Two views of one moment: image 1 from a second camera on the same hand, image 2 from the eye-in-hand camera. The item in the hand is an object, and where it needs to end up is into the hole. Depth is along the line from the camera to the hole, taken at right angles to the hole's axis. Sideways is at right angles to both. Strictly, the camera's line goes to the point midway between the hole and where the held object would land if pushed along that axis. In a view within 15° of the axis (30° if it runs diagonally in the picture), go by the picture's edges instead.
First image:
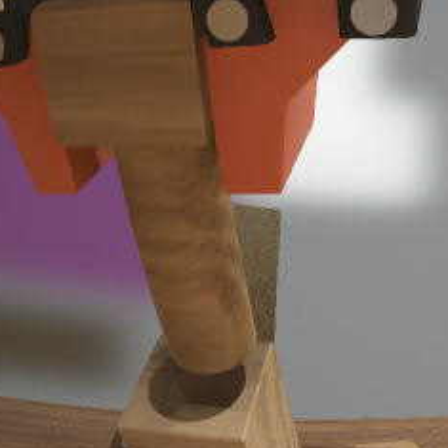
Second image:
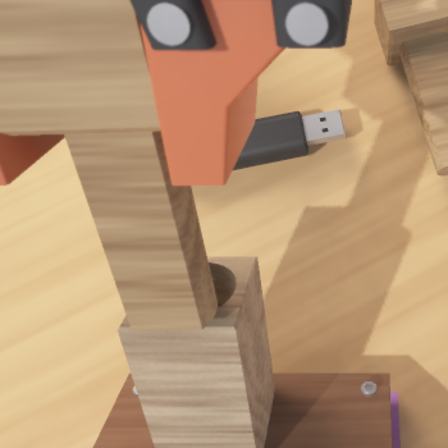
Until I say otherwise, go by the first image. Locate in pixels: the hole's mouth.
(196, 382)
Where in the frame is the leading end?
(212, 341)
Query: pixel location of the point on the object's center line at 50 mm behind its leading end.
(153, 50)
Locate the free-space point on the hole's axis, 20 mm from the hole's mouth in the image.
(162, 285)
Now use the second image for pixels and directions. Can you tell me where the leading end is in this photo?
(174, 312)
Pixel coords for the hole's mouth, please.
(193, 288)
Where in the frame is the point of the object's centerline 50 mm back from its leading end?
(99, 45)
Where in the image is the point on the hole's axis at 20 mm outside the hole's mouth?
(175, 204)
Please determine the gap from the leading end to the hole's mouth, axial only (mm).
1.4 mm
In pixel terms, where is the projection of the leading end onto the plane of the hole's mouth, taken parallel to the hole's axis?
(176, 318)
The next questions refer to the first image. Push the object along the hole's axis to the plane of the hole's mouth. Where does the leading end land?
(214, 347)
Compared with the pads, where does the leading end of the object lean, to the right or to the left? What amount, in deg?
Left, 2°
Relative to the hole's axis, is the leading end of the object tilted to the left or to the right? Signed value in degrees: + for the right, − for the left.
-2
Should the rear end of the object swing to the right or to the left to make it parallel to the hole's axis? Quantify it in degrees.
Left, 2°
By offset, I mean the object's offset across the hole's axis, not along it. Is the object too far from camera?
Yes
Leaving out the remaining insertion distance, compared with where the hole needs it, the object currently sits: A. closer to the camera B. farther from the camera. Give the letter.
B
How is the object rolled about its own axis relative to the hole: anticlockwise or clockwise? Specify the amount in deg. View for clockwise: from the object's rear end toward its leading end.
0°
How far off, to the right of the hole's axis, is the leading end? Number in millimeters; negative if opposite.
4.9
